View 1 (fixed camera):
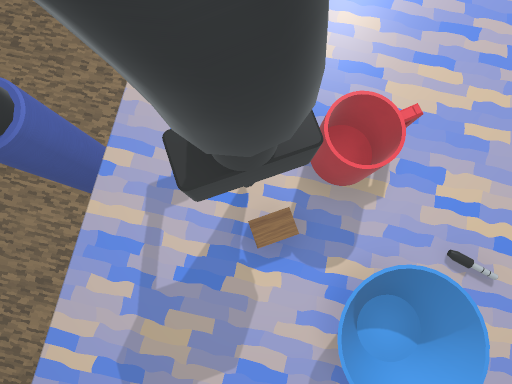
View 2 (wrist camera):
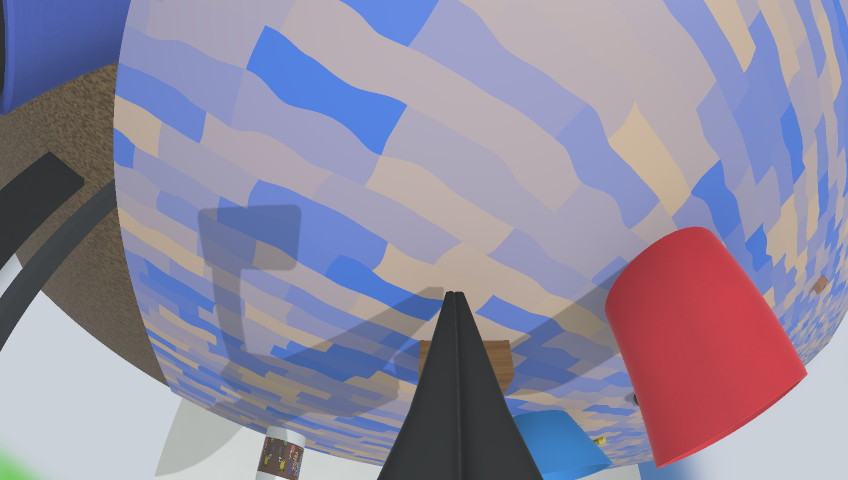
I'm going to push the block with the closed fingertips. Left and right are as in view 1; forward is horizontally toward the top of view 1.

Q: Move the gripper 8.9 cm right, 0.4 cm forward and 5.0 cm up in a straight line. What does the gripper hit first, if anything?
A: The mug
